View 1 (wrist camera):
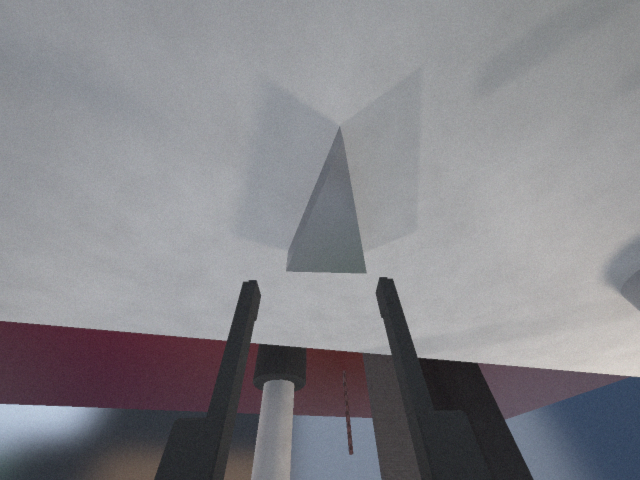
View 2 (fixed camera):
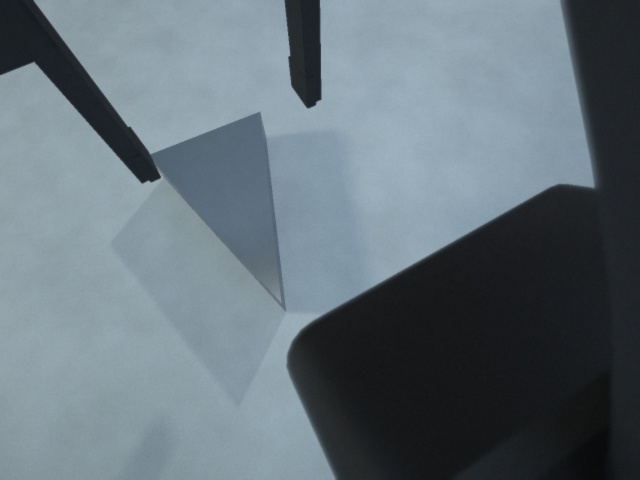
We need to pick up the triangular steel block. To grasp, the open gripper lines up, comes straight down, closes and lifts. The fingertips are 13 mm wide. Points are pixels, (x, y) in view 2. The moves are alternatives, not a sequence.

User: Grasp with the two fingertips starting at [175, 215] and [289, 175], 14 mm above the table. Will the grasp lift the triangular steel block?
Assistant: Yes

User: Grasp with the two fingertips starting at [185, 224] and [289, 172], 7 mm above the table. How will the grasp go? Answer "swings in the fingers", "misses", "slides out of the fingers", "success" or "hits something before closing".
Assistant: success

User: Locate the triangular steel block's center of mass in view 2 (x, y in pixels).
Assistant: [232, 193]

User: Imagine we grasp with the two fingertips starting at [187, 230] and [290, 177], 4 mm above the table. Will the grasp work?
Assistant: Yes.

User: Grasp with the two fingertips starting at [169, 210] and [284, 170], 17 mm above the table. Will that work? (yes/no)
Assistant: yes

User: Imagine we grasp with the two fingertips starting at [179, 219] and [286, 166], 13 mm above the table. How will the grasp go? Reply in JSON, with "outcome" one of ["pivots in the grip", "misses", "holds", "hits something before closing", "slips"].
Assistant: {"outcome": "holds"}
